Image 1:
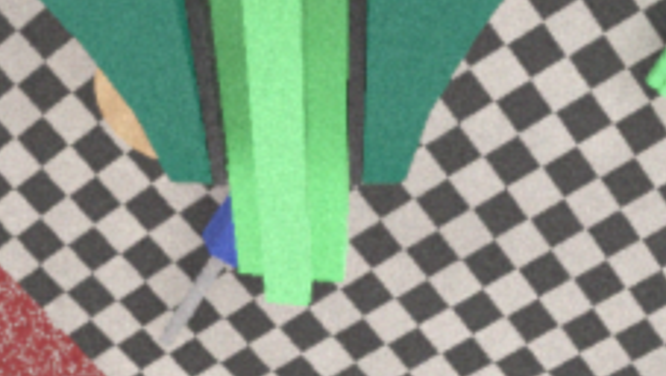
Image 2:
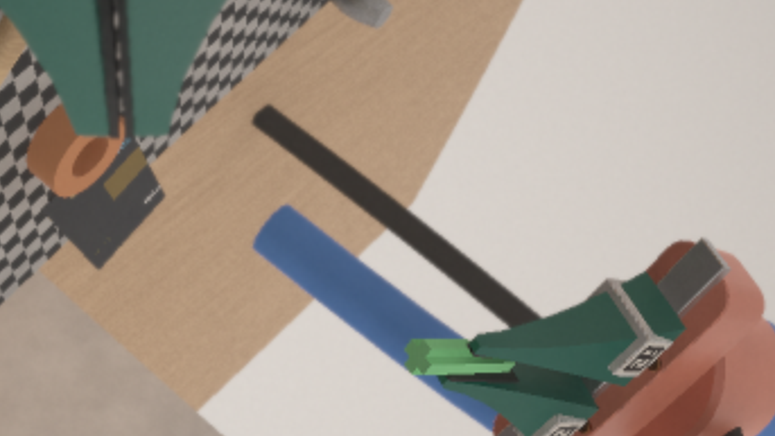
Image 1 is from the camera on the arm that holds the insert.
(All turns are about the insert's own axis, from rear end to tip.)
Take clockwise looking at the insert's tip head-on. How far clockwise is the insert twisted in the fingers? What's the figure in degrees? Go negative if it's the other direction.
-6

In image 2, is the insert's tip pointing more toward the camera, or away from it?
toward
